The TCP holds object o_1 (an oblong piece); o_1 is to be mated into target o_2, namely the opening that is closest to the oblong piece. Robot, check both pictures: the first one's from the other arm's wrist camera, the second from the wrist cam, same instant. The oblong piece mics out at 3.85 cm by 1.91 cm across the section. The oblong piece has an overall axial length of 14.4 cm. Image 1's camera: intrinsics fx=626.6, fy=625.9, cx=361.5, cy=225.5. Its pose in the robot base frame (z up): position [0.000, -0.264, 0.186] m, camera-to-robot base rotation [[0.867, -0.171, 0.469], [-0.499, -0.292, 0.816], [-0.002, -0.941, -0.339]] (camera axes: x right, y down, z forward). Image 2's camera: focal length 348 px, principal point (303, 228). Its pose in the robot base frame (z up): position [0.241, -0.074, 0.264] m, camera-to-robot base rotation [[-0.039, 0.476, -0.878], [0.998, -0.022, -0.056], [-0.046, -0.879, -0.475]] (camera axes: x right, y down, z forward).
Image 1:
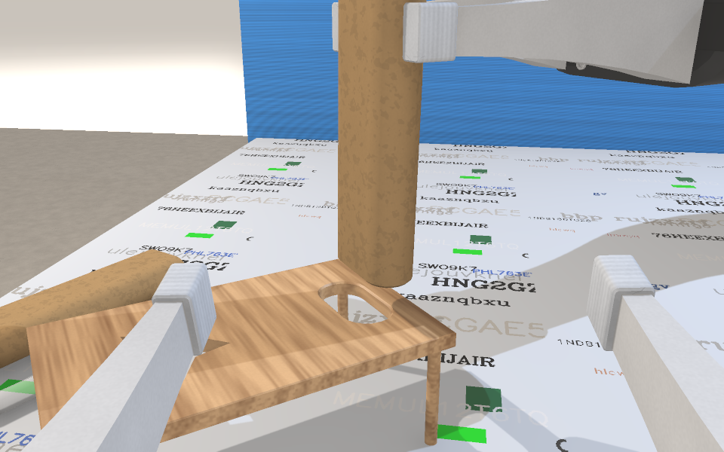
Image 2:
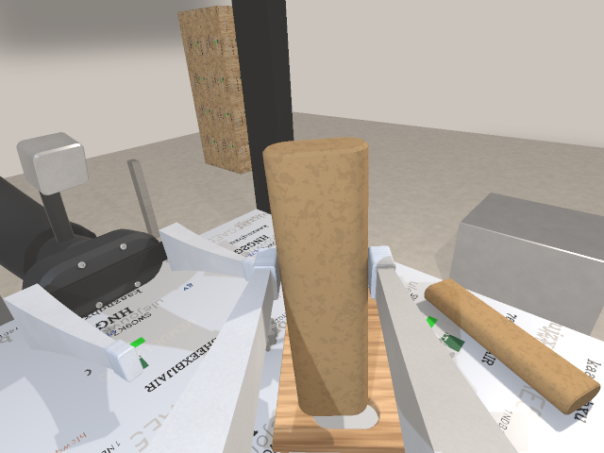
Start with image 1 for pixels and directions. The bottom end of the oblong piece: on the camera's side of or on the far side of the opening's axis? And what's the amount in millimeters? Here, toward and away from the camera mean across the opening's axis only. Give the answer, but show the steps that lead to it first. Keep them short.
Image 1: tip at (373, 268), opening at (354, 300)
Image 2: tip at (332, 400), opening at (345, 411)
Let g be the gap along the axis, d the offset away from image 1's camera, and s the offset to the right in image 1
s ≈ 7.8 mm
In image 1 it looks 12.8 mm out along the axis: 0.89 g + 0.45 d - 0.01 s = 12.8
In image 2 it looks -7.0 mm across the axis (right is positive): 0.9 d - 0.43 s = -7.0
Solving: g = 16.5 mm, d = -4.1 mm
Answer: camera's side, 4.1 mm
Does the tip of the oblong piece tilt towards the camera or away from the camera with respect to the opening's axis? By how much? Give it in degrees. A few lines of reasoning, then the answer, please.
Tip at (373, 268)
50 mm back along its center line: (376, 143)
If it were straight, that would be at (374, 142)
The difference has a component of 1.1 px towards the camera
At about 0.59 px/mm, that's 1.1 / 0.59 = 1.9 mm
Its upper end leans asin(1.9 / 50) = 2° that way, so its tip points away from the camera
Answer: away, 2 degrees
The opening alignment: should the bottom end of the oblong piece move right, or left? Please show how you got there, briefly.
Tip at (373, 268), opening at (354, 300)
Gap along the axis ≈ 16.4 mm
Pushed straight in, it lands at (373, 305)
Its miss has a component of 19.2 px right
Scale that way ≈ 2.47 px/mm
Offset = 19.2 / 2.47 = 7.8 mm
Answer: left
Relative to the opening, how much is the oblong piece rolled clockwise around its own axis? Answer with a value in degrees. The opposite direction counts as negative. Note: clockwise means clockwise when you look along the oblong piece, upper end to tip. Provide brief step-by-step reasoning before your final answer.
Across its tip, its midline runs from (355, 272) to (391, 263)
Matched to the opening, that would run from (355, 272) to (391, 263)
So it's rolled about 0°
Answer: 0
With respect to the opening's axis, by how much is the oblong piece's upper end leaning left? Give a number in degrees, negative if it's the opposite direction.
-1
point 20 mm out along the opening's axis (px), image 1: (354, 255)
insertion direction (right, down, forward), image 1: [0.00, 0.94, 0.34]
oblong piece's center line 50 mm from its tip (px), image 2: (328, 334)
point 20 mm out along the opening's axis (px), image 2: (345, 389)
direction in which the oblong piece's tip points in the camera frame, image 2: [0.09, 0.88, 0.47]
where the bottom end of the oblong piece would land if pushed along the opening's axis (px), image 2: (333, 419)
